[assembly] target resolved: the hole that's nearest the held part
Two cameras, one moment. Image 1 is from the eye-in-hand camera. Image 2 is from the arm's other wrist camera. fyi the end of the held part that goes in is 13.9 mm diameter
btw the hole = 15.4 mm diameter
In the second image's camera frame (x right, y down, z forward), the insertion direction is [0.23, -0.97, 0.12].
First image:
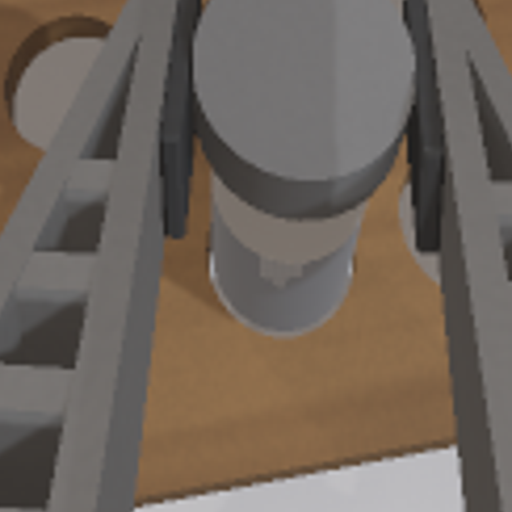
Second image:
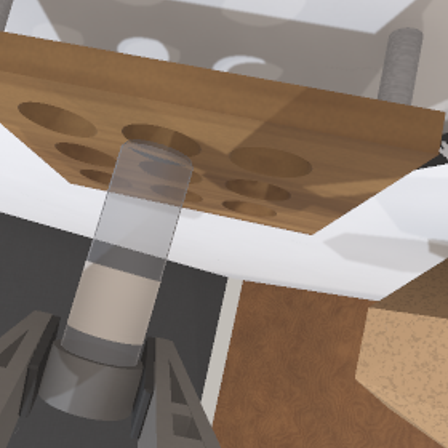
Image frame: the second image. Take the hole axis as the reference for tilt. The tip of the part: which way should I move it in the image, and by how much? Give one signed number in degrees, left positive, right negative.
3°
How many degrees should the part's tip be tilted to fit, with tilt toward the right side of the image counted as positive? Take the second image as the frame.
-3°
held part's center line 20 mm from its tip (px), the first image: [288, 184]
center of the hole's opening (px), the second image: [161, 141]
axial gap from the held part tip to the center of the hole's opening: 3 mm
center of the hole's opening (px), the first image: [280, 249]
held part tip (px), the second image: [158, 153]
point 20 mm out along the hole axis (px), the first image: [278, 189]
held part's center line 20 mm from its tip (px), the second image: [128, 256]
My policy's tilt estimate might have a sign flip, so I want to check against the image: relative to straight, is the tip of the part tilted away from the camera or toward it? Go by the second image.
The tip is tilted toward the camera.
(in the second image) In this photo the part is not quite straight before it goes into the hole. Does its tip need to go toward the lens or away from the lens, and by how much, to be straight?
Away from the lens, 2°
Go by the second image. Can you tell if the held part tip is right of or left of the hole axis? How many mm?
0 mm
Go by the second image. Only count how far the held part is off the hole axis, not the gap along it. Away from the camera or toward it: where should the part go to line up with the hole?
Away from it
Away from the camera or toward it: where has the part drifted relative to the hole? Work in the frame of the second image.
Toward it
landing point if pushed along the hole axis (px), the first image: [280, 260]
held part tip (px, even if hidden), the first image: [280, 253]
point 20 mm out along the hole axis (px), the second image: [136, 244]
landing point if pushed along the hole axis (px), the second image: [162, 140]
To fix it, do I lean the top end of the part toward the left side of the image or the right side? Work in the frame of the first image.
Left side
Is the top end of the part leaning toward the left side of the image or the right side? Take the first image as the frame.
Right side
